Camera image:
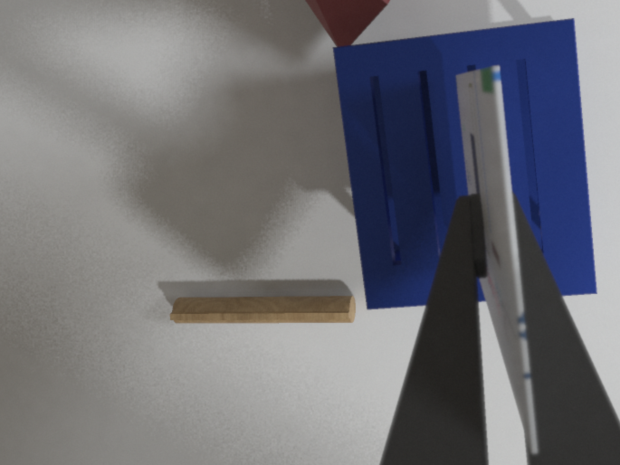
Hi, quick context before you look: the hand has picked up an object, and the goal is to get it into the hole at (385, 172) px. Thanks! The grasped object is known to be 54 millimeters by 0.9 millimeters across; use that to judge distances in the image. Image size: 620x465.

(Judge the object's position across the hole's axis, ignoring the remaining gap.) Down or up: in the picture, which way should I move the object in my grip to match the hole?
down
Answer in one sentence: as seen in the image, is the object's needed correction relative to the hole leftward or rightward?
Its needed correction is leftward.
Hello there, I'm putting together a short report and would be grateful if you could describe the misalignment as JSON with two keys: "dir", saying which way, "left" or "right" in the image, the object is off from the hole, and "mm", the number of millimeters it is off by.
{"dir": "right", "mm": 24}
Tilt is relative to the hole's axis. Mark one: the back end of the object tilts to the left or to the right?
right
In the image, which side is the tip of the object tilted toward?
Left
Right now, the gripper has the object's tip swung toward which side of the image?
Left
